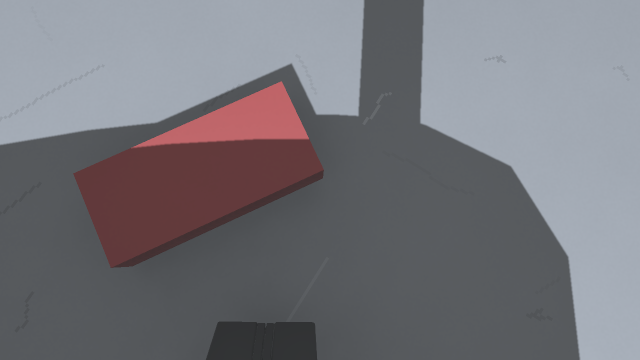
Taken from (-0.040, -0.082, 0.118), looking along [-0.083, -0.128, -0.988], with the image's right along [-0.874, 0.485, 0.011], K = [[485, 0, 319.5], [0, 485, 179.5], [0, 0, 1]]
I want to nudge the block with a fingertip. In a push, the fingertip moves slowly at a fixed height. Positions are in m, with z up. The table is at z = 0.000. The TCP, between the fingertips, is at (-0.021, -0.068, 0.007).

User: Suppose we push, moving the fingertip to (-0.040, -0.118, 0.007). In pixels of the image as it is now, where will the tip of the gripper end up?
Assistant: (238, 119)

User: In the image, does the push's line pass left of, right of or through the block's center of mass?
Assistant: Right of it

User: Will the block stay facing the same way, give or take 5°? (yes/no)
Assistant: no
